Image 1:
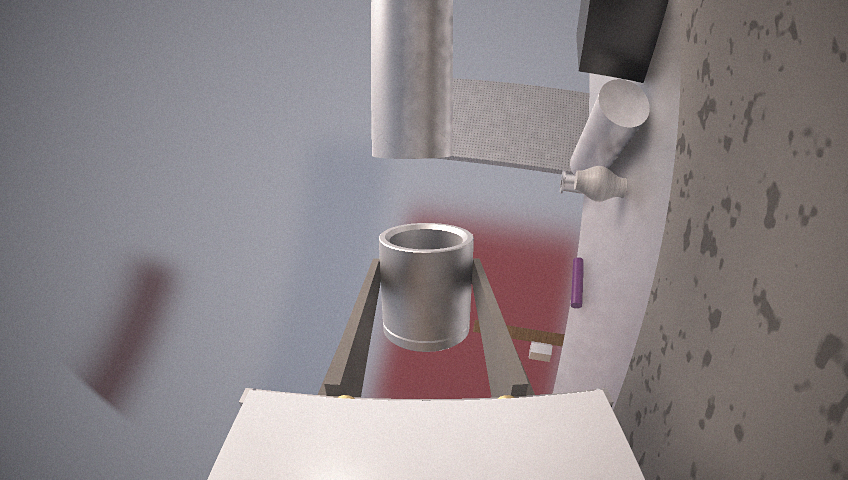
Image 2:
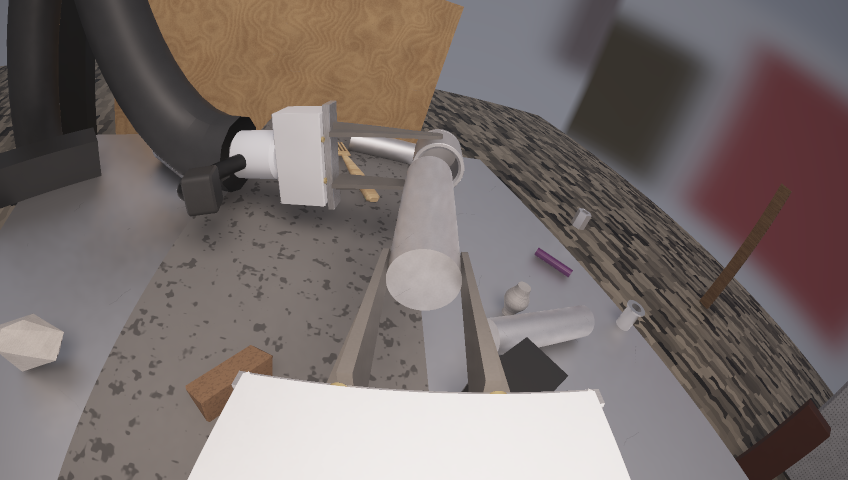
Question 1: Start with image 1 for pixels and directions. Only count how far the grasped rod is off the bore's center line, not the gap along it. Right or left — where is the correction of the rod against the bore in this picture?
Right

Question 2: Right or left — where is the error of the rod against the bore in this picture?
Left

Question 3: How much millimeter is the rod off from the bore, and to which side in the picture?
5.3 mm to the left

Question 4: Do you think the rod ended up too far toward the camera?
Yes
